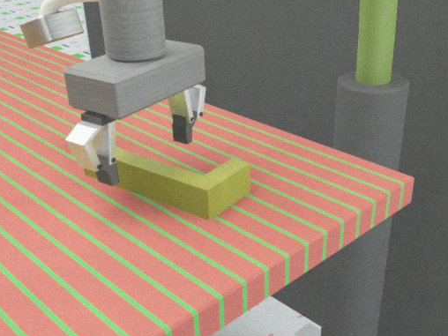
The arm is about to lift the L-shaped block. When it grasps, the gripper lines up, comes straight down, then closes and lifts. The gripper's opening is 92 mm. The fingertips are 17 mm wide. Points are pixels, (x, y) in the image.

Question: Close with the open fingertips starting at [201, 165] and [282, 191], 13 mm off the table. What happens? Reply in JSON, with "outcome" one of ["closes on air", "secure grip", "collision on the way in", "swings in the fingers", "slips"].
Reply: {"outcome": "secure grip"}
